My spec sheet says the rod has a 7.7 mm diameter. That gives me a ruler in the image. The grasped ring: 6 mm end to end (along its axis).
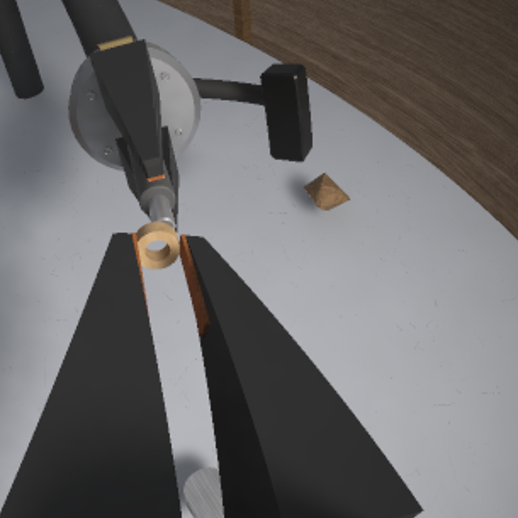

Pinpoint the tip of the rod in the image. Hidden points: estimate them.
(164, 228)
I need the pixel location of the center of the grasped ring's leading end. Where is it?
(155, 240)
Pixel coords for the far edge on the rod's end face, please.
(166, 235)
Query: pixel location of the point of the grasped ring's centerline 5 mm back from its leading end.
(157, 248)
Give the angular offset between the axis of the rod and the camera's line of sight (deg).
37 degrees
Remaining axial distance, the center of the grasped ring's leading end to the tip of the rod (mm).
1.9 mm
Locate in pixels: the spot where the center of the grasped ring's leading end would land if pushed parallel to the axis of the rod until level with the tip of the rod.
(154, 236)
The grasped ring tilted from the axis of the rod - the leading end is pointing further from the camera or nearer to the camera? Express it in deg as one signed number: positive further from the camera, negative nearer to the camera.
+5
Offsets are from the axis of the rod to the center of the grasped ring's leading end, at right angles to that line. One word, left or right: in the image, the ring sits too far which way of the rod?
left
